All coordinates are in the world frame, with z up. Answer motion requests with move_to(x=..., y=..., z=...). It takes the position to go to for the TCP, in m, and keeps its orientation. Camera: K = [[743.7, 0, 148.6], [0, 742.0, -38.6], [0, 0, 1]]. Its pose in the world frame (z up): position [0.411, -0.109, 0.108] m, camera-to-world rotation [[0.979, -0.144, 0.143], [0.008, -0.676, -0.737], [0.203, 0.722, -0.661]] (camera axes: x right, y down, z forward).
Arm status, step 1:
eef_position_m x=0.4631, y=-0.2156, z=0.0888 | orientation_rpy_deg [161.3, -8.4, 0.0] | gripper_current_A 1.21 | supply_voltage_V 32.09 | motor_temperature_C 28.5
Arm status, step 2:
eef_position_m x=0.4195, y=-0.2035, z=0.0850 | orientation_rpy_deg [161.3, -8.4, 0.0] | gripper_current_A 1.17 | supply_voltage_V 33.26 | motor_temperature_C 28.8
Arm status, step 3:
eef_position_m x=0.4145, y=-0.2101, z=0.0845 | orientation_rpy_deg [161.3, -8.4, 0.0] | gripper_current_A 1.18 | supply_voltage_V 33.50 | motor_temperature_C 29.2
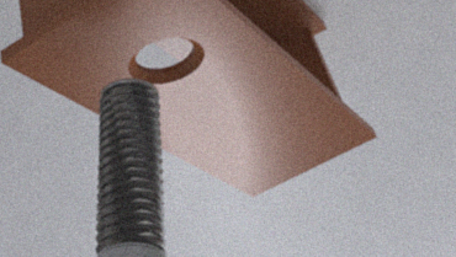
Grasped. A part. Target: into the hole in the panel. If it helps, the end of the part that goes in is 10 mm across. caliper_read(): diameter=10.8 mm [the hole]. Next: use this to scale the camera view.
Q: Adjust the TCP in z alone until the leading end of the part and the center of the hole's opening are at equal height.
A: move_to(x=0.4145, y=-0.2101, z=0.0759)
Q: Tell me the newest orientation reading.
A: [161.3, -8.4, 0.0]
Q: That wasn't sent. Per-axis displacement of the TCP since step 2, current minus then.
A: x=-0.0050, y=-0.0066, z=-0.0005
